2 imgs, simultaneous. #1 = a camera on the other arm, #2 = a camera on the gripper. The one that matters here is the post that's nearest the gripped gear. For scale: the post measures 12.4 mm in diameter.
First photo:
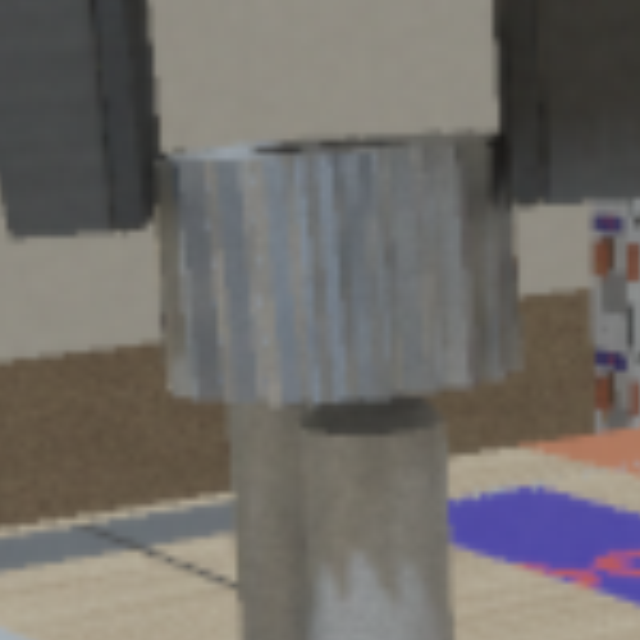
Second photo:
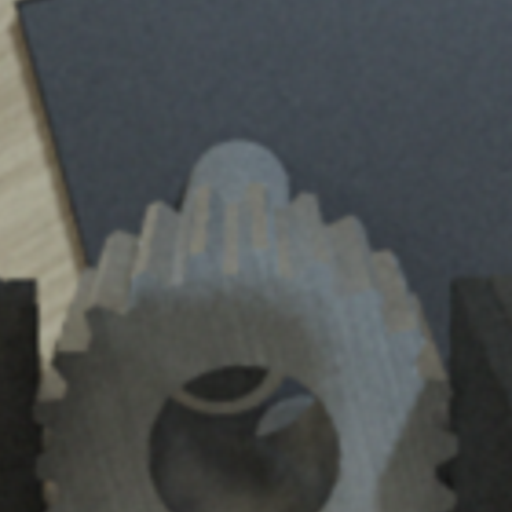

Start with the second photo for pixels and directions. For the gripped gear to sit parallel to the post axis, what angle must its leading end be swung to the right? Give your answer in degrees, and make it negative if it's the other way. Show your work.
Leading end at [243, 359]
10 mm back along its center line: [243, 406]
If it were straight, that would be at [240, 402]
The difference has a component of 3.8 px to the right
At about 13.28 px/mm, that's 3.8 / 13.28 = 0.3 mm
Its rear end leans asin(0.3 / 10) = 2° that way, so its leading end points to the left
=> +2

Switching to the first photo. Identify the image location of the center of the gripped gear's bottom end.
[345, 376]

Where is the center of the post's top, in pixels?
[372, 403]

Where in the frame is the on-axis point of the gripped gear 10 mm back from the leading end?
[336, 257]

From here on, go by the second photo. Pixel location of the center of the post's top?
[218, 349]

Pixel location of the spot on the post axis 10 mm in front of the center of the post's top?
[213, 390]

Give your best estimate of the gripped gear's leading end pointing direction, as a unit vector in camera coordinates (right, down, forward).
[0.05, -0.21, 0.98]

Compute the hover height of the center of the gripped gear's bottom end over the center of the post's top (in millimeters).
2.4

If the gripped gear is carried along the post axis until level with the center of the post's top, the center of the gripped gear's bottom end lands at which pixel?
[243, 350]

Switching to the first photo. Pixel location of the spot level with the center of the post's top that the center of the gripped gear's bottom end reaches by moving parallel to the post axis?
[346, 404]
